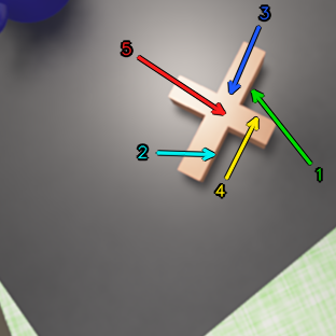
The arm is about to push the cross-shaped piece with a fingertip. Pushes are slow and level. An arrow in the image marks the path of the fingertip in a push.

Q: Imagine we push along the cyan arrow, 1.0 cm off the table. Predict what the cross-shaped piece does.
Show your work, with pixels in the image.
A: The push goes from (158, 152) to (212, 154).
In the image, it goes mostly right.
The center of mass is at (222, 113).
The push's line passes below the center of mass.
Pushing right, below the center of mass, turns it counterclockwise.
Answer: It slides, and turns counterclockwise by about 25° (seen from above).
